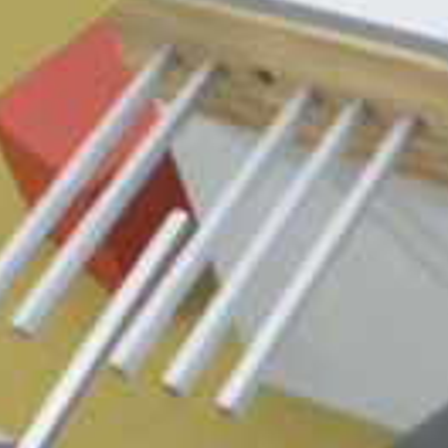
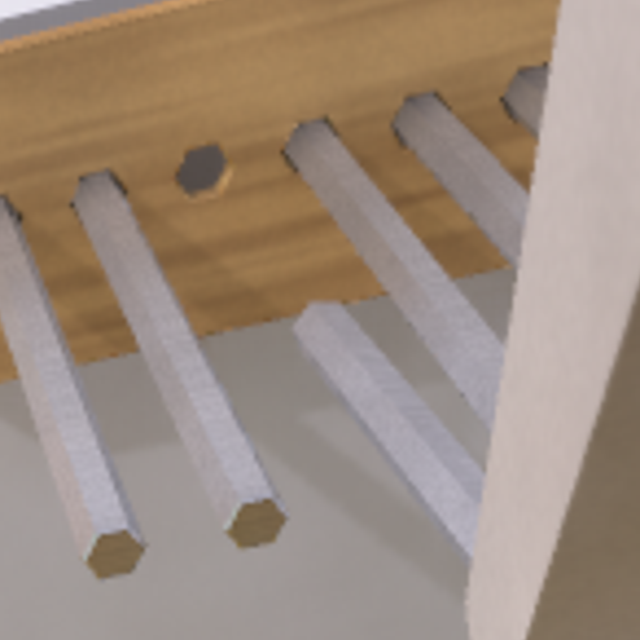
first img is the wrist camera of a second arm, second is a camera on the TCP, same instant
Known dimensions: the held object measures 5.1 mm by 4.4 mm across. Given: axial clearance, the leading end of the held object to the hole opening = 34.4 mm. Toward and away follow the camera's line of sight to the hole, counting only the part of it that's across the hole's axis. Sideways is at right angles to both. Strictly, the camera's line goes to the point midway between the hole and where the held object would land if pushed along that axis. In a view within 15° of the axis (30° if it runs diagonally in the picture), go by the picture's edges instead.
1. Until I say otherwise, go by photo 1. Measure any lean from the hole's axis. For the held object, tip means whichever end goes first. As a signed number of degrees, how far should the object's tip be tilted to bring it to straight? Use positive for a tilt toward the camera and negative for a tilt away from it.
+2.6°
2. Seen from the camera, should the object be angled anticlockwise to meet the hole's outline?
Yes
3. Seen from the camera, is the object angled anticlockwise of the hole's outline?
No
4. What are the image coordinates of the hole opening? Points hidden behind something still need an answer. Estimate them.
(262, 79)
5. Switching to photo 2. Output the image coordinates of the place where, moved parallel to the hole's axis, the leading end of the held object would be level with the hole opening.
(230, 188)
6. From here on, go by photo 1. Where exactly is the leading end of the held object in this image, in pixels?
(183, 218)
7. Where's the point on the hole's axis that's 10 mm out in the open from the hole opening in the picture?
(236, 114)
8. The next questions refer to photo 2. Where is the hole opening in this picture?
(204, 172)
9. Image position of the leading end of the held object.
(318, 325)
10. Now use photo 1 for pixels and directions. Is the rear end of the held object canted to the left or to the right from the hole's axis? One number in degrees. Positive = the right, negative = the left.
1.0
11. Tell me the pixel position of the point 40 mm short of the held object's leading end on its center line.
(71, 389)
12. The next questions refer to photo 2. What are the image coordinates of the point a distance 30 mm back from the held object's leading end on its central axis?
(436, 471)
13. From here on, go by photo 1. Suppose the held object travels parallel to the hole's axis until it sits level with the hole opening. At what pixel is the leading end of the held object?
(276, 90)
